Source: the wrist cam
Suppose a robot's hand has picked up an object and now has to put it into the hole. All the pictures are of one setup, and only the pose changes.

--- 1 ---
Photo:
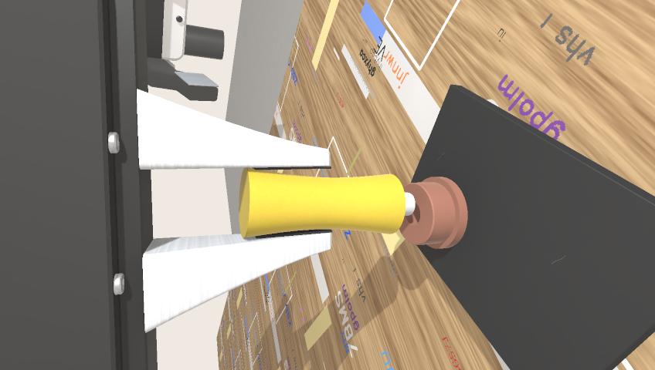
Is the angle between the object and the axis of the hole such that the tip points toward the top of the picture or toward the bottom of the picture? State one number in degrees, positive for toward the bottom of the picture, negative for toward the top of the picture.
2
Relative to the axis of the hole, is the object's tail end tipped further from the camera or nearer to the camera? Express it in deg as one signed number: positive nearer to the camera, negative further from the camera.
-2

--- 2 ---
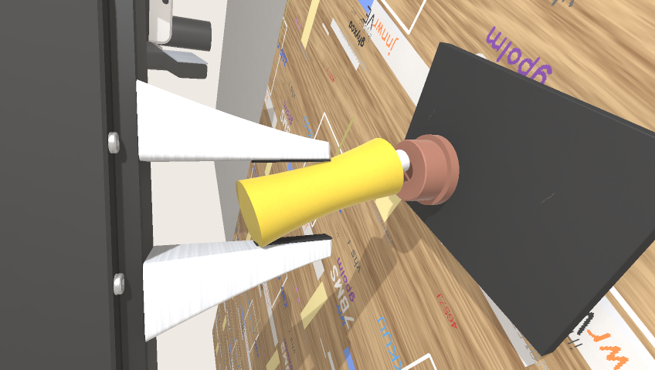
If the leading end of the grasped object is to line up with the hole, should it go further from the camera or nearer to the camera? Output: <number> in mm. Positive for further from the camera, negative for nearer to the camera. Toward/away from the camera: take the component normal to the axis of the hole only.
0.7
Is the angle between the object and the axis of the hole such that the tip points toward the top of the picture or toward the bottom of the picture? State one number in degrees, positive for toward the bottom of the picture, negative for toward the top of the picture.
-15
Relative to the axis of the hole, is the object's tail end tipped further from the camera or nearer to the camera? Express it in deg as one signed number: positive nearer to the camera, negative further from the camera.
0

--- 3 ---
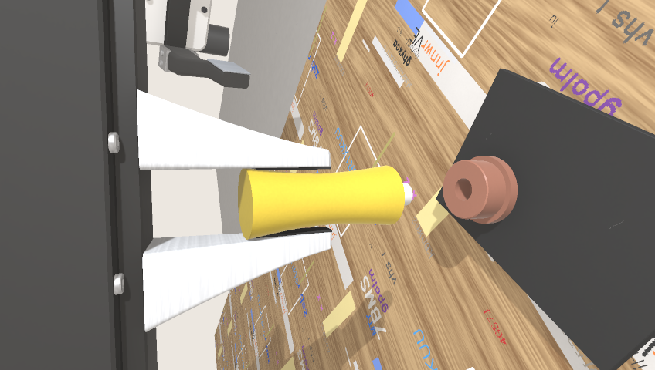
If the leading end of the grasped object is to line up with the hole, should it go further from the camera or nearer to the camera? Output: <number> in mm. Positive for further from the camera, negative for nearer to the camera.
-4.4
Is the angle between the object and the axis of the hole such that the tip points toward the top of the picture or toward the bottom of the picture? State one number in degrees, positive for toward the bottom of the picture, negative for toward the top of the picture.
-3
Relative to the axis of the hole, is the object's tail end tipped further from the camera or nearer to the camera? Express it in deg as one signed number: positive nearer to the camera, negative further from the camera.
0

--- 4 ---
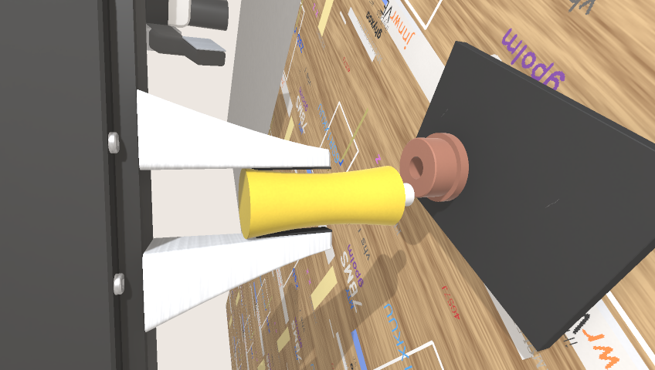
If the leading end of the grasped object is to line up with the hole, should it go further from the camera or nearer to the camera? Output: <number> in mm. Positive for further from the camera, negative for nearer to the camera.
3.3
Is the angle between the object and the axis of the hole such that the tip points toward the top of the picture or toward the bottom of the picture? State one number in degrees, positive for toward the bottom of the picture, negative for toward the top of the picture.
0
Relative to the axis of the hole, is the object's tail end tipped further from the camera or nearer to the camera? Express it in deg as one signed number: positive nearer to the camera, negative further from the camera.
0

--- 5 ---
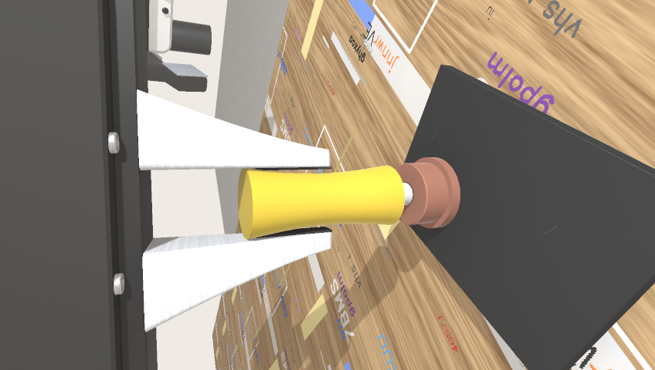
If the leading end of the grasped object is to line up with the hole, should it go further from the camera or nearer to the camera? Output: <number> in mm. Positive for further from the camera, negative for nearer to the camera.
0.0
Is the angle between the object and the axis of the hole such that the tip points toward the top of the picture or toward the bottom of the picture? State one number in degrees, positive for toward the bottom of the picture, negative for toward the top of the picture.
0
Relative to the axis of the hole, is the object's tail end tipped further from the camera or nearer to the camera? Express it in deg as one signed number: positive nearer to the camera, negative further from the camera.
0

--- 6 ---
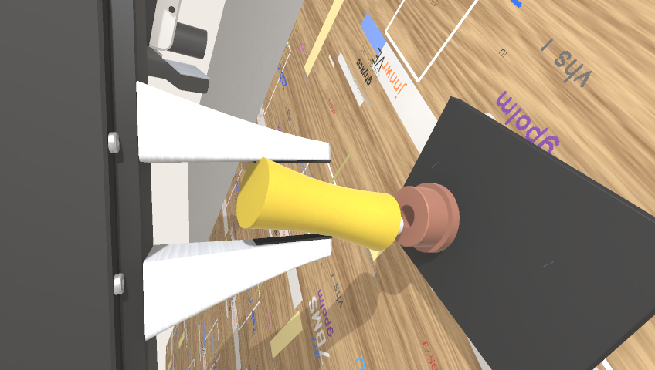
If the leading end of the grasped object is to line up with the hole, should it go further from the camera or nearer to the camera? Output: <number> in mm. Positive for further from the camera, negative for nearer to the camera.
-3.3
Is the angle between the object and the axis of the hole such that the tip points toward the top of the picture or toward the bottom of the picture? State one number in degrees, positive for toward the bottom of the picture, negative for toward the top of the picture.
8
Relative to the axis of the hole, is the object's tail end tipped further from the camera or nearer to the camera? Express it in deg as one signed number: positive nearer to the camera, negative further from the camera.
5

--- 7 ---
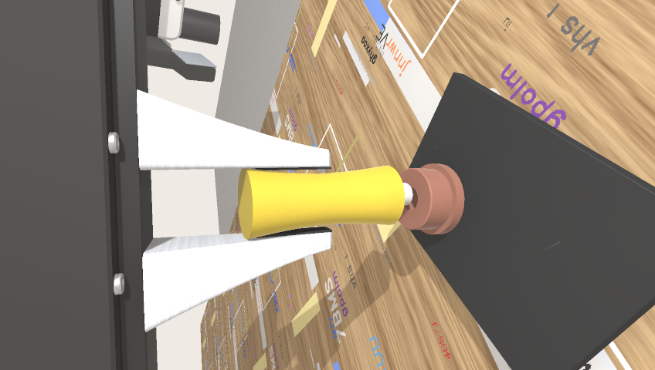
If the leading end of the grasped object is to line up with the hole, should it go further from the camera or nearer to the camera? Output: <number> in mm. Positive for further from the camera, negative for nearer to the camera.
-0.4
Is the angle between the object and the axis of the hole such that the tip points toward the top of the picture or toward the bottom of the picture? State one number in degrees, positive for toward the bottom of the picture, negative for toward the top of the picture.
-3
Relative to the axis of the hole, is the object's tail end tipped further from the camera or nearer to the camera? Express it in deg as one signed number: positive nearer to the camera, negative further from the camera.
-1

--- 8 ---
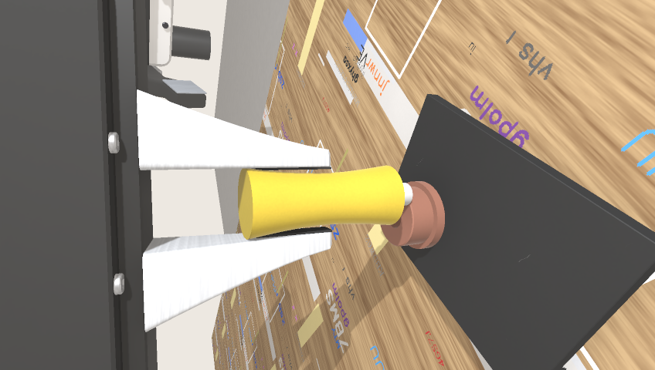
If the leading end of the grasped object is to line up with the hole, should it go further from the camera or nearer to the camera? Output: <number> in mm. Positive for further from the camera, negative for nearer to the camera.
8.7
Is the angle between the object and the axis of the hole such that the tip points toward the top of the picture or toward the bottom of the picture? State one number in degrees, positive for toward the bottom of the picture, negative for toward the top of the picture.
0
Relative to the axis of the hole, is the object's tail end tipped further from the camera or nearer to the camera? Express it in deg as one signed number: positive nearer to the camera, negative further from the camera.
0
